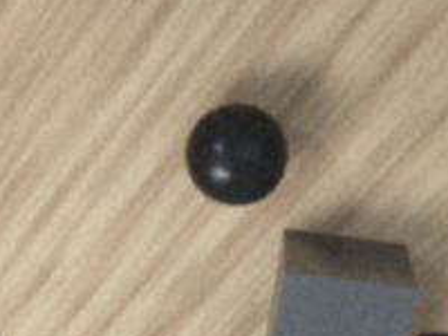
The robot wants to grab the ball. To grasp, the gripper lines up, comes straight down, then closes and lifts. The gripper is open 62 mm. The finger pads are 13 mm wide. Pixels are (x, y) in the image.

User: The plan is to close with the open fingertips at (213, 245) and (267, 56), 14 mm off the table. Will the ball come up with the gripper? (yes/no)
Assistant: yes
